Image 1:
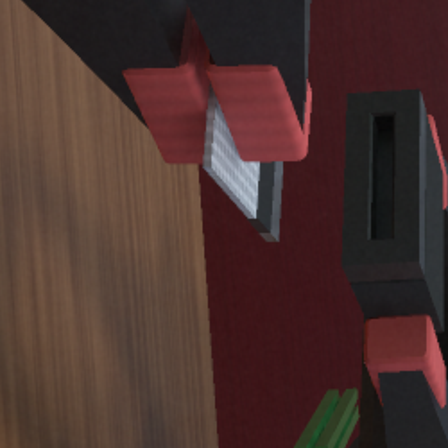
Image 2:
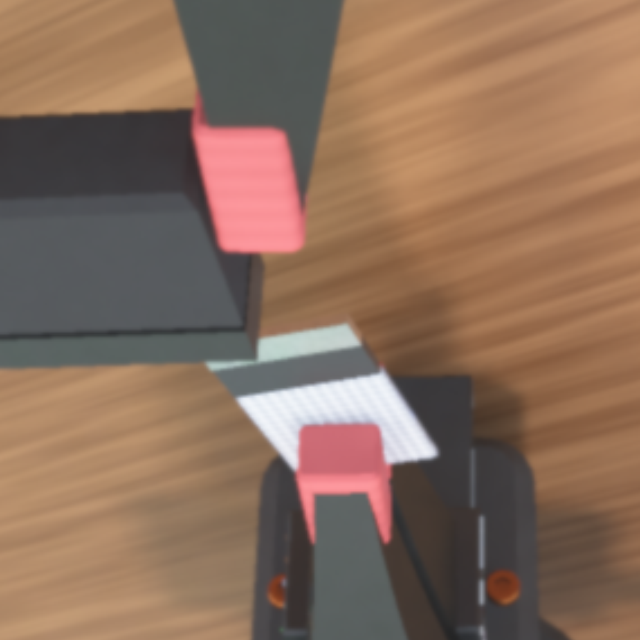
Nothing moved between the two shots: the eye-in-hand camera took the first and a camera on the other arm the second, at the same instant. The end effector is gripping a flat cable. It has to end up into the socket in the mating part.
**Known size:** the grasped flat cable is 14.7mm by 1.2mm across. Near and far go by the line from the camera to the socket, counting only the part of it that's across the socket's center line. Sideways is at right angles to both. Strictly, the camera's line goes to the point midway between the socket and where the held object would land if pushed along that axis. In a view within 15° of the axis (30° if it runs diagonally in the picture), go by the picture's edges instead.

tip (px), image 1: x=277, y=173
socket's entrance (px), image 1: x=381, y=174
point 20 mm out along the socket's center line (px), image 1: x=352, y=92
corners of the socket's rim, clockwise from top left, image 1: x=372, y=115, x=393, y=114, x=391, y=236, x=370, y=238
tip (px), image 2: x=270, y=331
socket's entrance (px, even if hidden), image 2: x=125, y=317
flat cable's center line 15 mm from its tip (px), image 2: x=324, y=404
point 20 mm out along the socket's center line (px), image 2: x=178, y=422
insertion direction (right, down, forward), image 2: [-0.09, -0.53, -0.84]
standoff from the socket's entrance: 18.3 mm
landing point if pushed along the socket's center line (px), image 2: x=232, y=228
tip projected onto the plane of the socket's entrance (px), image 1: x=311, y=243
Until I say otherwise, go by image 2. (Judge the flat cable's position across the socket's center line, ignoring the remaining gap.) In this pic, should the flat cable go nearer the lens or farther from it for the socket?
Nearer
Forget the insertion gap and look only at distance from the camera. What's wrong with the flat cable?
Too far from the camera.
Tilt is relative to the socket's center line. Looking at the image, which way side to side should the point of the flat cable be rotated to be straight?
Right
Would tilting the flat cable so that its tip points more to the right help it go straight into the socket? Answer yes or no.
yes
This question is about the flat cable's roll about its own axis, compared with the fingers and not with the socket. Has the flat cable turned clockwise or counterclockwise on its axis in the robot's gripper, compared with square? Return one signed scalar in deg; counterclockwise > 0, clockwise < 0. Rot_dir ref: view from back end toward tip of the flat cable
-1
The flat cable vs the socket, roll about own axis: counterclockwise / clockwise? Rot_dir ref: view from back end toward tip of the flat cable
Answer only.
clockwise
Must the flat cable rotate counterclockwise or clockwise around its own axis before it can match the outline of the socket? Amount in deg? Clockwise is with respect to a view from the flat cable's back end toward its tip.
counterclockwise, 3°
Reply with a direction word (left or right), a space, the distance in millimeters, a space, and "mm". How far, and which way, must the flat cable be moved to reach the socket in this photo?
left 10.8 mm
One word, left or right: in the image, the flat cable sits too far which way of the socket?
right
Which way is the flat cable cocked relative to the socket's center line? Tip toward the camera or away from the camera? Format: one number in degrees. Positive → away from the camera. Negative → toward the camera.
6
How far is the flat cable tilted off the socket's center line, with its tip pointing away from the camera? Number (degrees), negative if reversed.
6
